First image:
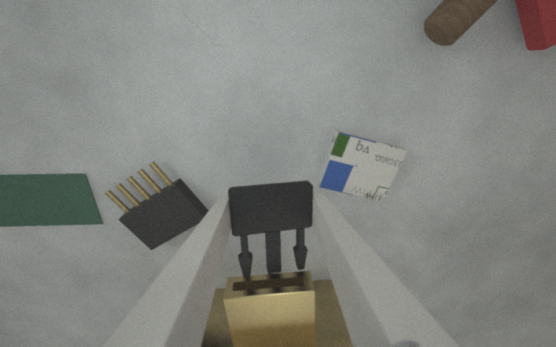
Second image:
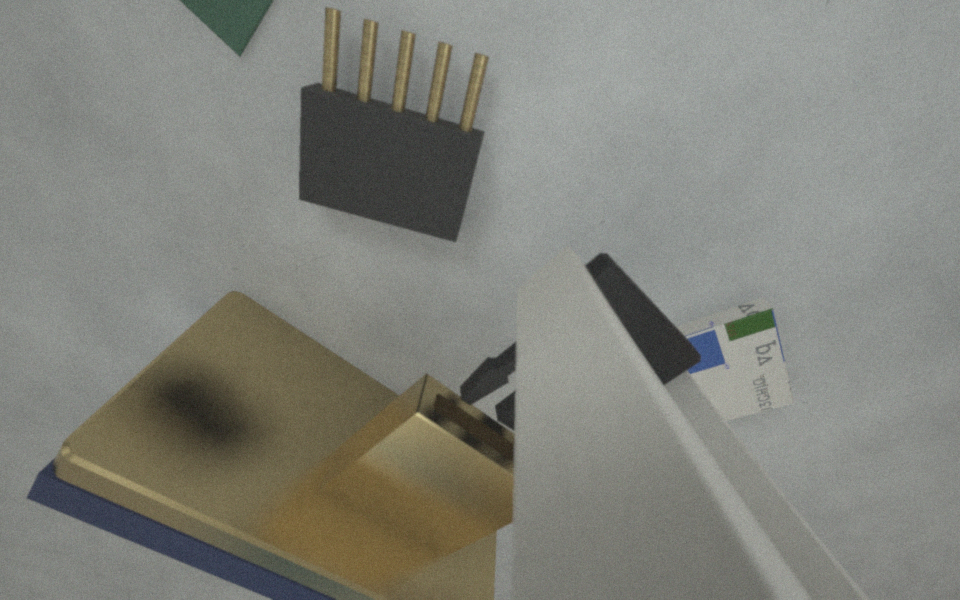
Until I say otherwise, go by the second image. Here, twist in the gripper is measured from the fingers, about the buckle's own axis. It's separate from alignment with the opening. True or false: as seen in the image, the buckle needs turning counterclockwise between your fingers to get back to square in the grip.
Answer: False
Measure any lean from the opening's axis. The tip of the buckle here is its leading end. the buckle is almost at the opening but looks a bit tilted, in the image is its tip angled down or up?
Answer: its tip is angled down.
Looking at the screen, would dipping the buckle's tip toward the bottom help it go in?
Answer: No
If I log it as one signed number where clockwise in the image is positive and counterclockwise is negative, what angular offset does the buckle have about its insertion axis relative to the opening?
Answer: -8.5°
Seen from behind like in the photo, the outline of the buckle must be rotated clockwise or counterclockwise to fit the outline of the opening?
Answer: clockwise
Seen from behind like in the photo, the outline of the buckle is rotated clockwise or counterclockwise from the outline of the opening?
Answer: counterclockwise
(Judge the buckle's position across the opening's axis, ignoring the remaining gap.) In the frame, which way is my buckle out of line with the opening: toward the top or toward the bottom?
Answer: top
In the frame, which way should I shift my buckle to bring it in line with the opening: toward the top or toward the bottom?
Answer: bottom
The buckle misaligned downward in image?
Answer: No
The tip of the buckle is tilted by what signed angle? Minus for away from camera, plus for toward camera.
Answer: +6.8°
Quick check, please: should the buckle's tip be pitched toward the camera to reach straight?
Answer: No
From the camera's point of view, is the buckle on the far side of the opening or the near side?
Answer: The far side
